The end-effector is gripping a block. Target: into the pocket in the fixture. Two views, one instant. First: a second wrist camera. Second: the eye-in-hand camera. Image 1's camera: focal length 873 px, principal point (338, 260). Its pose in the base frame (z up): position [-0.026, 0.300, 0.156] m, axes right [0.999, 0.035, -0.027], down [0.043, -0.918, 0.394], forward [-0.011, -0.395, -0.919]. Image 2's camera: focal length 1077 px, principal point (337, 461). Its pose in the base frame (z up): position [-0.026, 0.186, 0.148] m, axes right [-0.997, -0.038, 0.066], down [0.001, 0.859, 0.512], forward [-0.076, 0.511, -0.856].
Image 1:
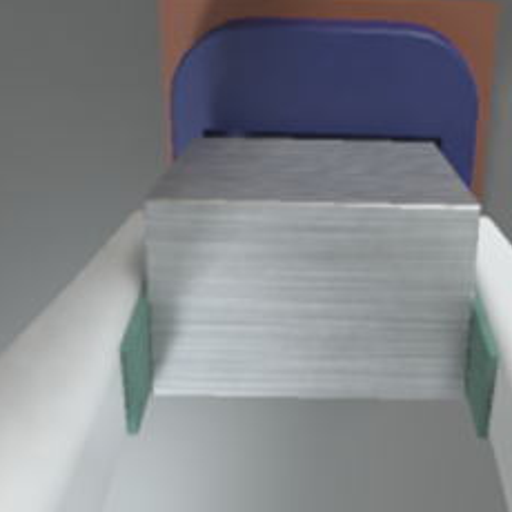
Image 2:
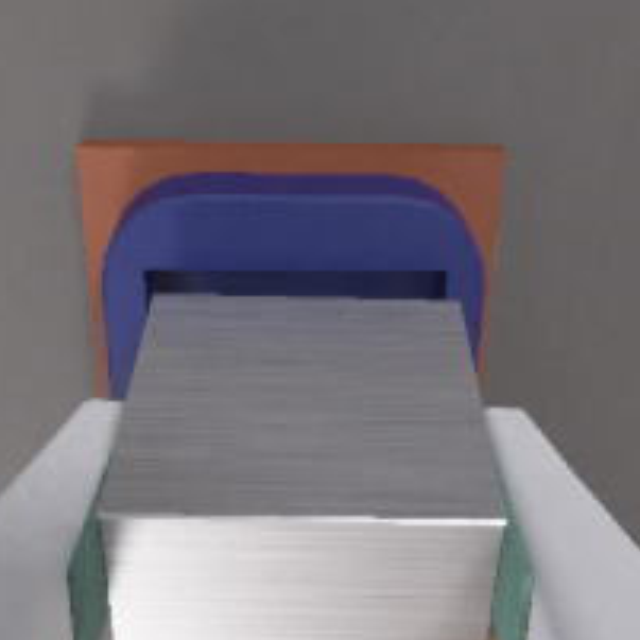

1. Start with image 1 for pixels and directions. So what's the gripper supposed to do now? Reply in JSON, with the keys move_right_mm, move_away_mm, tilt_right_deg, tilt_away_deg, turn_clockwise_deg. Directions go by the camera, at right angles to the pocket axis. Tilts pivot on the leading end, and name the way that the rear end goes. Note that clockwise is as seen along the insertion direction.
{"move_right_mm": 1.2, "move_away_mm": 0.3, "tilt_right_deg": -2, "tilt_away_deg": 6, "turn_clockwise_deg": 0}
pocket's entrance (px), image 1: (321, 206)
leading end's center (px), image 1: (312, 213)
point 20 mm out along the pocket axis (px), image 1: (314, 251)
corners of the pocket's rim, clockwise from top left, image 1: (202, 129), (442, 137), (431, 278), (207, 271)
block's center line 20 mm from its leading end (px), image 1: (312, 247)
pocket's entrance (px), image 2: (296, 359)
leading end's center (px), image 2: (305, 378)
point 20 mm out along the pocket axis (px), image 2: (301, 431)
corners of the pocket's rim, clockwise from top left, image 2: (143, 269), (447, 270), (433, 440), (154, 442)
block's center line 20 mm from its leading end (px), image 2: (304, 469)
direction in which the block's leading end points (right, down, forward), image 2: [-0.01, -0.60, 0.80]
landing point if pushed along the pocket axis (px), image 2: (304, 362)
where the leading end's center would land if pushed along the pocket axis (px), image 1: (314, 203)
